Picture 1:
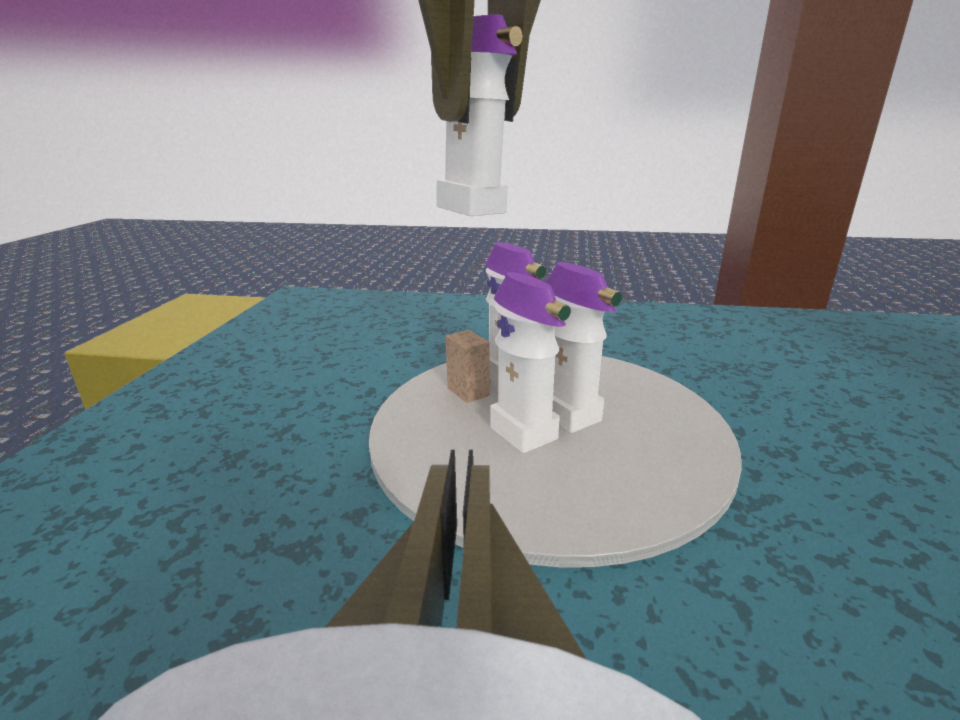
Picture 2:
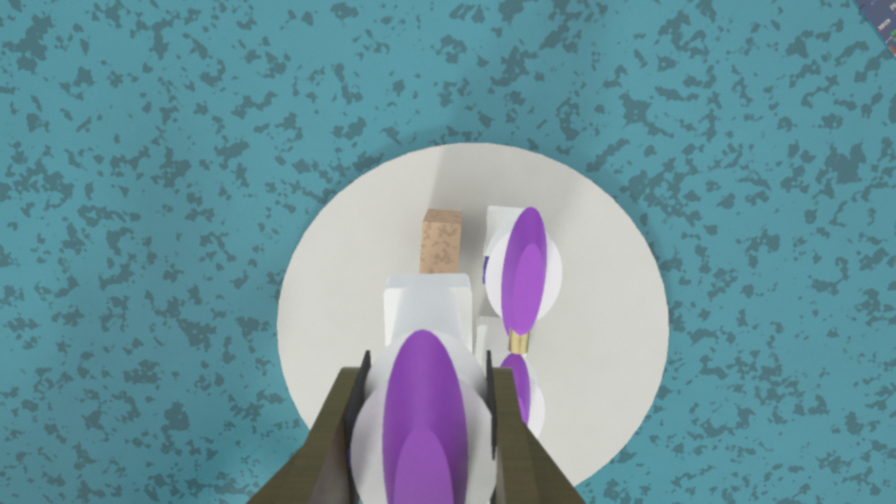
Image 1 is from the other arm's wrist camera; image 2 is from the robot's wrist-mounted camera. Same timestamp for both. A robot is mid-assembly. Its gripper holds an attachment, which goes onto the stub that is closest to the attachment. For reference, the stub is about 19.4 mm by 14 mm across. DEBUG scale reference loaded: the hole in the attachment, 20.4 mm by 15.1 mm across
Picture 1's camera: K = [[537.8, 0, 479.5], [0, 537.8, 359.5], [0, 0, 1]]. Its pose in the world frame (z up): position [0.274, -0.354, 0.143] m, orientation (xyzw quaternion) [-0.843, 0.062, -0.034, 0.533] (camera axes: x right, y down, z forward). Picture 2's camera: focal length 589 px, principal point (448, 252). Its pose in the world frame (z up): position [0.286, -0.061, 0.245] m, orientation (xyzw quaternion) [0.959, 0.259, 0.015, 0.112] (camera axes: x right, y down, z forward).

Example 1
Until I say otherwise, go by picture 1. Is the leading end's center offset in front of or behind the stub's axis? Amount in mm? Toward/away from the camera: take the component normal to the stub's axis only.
in front, 4 mm

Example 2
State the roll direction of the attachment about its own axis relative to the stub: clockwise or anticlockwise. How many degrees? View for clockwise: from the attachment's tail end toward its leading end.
anticlockwise, 5 deg

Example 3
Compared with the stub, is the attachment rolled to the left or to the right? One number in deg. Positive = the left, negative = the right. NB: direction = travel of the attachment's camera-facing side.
-5

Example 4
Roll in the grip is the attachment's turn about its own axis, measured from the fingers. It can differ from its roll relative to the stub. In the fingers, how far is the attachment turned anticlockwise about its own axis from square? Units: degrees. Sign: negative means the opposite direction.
0

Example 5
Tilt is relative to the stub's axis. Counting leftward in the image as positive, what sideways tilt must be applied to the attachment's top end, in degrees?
3°
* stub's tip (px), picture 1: (467, 338)
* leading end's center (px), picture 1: (470, 209)
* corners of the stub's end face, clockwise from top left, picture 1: (445, 335), (468, 329), (489, 341), (465, 348)
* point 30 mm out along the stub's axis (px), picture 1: (465, 281)
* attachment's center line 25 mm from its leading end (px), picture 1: (473, 149)
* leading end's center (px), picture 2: (429, 321)
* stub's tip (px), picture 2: (440, 249)
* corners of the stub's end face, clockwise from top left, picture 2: (422, 221), (461, 224), (457, 276), (419, 273)
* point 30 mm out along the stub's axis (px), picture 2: (435, 269)
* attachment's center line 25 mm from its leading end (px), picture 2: (428, 363)
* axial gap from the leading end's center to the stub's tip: 64 mm
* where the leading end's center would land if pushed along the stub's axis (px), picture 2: (439, 262)
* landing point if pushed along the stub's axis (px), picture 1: (473, 341)

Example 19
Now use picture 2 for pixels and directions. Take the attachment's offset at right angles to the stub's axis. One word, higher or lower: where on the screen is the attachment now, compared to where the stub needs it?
lower

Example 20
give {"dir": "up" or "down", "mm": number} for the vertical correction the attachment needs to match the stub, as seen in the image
{"dir": "up", "mm": 5}
